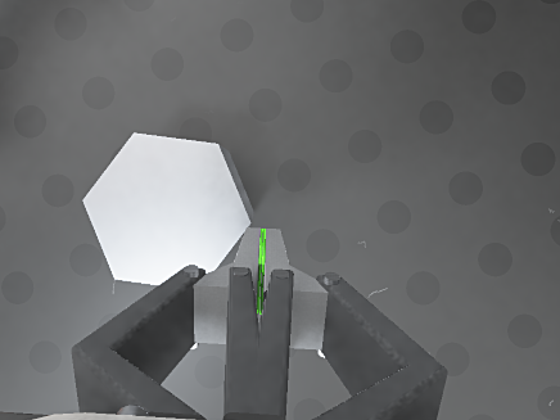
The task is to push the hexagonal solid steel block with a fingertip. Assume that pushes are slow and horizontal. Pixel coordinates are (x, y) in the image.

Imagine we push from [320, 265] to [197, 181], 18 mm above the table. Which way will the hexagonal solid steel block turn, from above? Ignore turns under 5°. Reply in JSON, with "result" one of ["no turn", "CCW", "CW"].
{"result": "CCW"}
